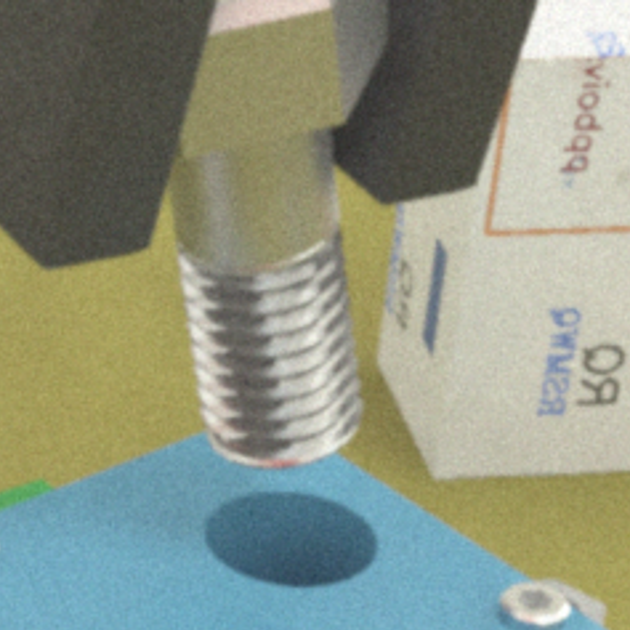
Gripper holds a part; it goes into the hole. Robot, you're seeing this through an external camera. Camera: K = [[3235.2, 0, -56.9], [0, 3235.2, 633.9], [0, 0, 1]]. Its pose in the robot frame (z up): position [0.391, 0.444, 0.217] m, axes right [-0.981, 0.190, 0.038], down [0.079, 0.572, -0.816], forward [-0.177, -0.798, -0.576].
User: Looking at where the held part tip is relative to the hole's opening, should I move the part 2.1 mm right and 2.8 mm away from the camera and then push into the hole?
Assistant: Not yet. That move goes the wrong way. Swing the part's tail end 11.1° right and 7.9° away from the camera, pivoting on its tip. Move the part 2.1 mm right and 2.8 mm towards the camera. Then push it straight in.
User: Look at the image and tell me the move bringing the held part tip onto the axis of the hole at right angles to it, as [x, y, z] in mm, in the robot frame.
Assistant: [-1.0, 3.3, 0.0]
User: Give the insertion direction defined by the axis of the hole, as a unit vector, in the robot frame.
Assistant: [0.00, 0.00, -1.00]
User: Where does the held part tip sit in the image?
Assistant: (283, 423)
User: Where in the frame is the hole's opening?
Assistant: (290, 538)
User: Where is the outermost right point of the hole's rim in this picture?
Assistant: (377, 548)
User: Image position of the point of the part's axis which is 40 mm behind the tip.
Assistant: (237, 79)
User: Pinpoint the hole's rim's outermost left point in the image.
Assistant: (204, 528)
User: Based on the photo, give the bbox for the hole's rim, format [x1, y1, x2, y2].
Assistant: [204, 491, 377, 587]
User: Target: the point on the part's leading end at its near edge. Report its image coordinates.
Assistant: (279, 470)
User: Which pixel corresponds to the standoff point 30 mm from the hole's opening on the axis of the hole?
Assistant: (322, 274)
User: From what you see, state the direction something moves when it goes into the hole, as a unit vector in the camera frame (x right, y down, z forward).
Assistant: [-0.04, 0.82, 0.58]
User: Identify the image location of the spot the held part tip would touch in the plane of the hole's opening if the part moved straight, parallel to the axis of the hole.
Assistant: (272, 520)
